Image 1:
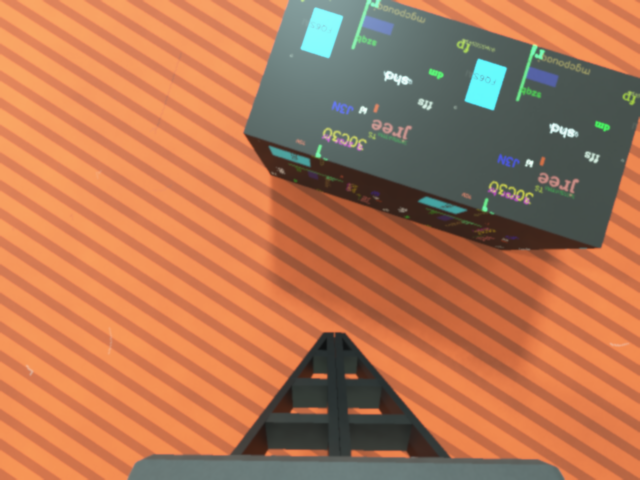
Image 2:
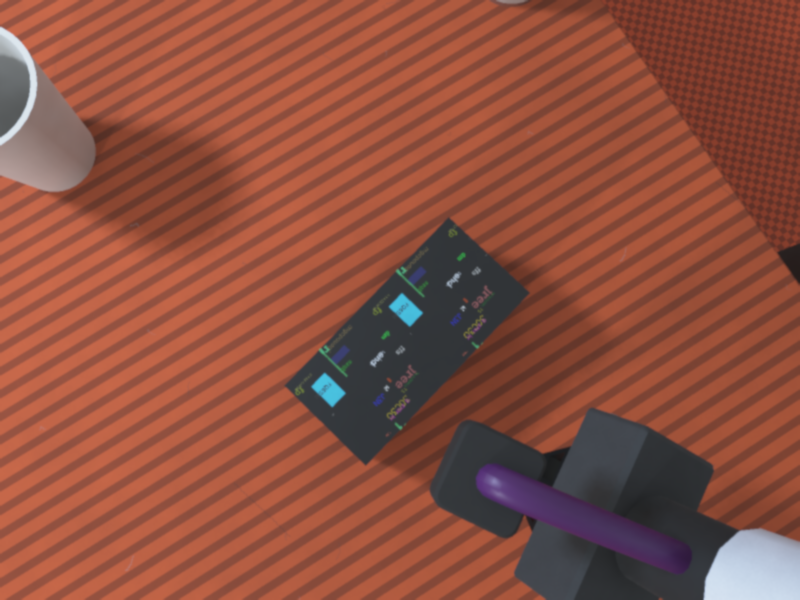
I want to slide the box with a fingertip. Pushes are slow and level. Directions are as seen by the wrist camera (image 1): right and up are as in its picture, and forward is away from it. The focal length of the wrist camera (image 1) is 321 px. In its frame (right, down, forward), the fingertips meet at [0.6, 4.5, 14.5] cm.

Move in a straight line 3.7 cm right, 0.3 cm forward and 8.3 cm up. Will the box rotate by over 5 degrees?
No
